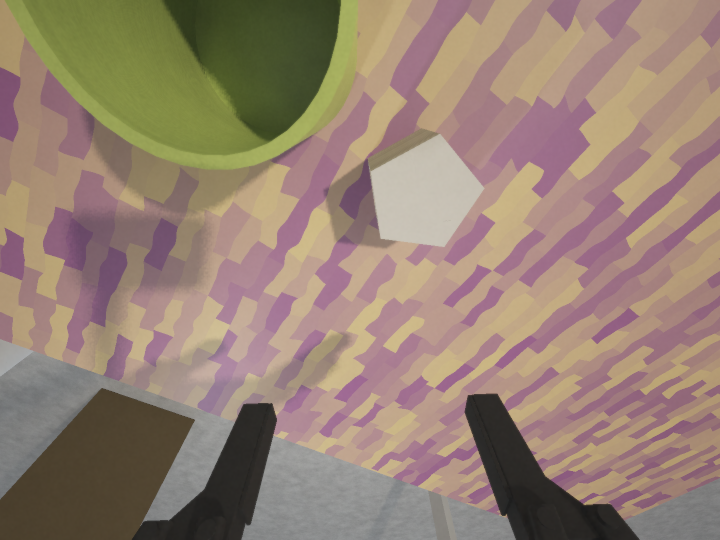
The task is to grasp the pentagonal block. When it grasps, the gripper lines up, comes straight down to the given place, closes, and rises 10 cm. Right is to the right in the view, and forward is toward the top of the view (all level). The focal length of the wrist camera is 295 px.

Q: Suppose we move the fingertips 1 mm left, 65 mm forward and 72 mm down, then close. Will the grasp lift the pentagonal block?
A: No.
